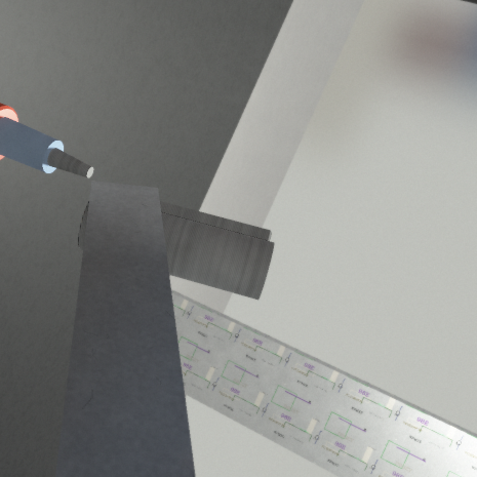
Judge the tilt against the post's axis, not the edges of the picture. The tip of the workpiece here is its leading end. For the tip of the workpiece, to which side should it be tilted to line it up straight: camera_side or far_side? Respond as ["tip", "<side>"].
["tip", "far_side"]
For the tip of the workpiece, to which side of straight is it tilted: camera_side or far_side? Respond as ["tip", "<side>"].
["tip", "camera_side"]
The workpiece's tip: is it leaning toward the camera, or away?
toward
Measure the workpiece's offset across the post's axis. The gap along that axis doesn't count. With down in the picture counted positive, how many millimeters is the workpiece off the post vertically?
11.2 mm
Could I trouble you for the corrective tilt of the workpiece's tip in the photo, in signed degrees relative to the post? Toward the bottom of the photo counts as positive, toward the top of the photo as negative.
-8°
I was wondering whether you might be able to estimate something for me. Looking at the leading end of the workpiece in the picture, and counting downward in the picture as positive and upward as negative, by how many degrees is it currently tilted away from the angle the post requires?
+8°
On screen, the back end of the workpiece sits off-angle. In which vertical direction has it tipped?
Up
